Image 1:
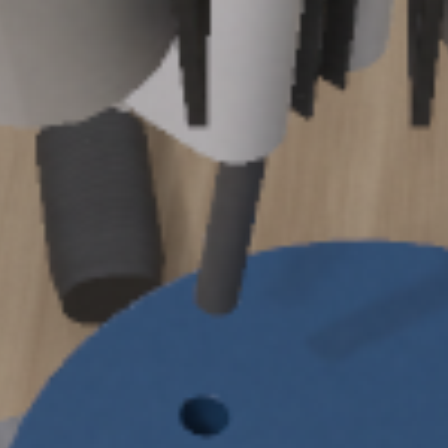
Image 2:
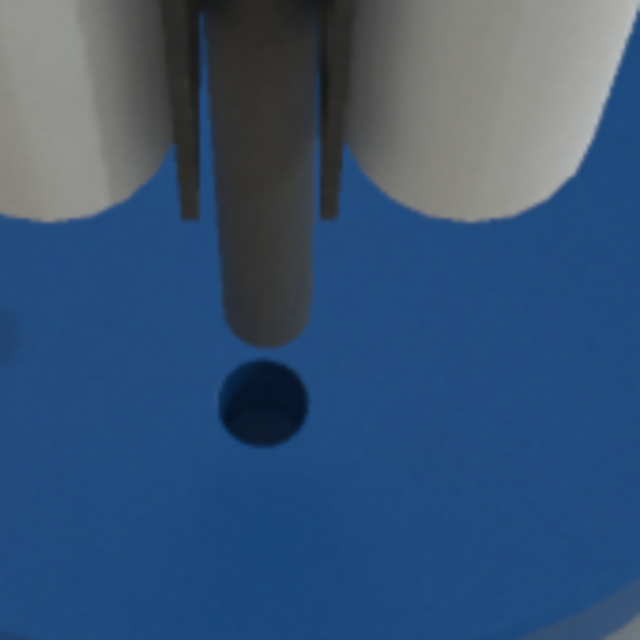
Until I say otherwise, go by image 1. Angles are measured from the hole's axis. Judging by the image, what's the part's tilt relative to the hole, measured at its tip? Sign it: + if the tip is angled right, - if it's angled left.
-1.7°
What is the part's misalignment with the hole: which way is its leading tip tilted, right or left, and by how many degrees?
Left, 1.7 degrees
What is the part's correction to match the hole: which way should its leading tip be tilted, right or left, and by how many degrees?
Right, 1.7 degrees
